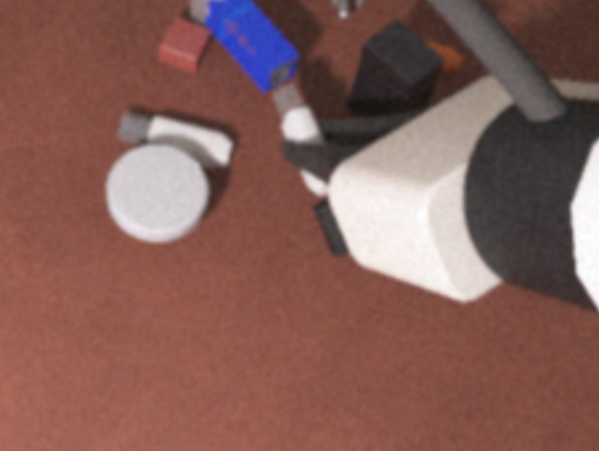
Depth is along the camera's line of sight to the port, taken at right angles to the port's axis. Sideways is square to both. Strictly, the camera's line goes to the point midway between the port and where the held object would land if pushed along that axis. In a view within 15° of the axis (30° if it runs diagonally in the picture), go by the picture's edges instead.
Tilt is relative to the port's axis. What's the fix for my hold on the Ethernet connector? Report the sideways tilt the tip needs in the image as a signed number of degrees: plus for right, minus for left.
-15°
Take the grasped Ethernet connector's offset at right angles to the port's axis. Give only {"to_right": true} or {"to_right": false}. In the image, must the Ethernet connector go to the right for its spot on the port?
{"to_right": true}
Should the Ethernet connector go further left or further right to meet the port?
right
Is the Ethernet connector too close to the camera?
Yes.
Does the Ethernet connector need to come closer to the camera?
No.
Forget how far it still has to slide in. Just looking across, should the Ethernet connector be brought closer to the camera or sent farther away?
farther away
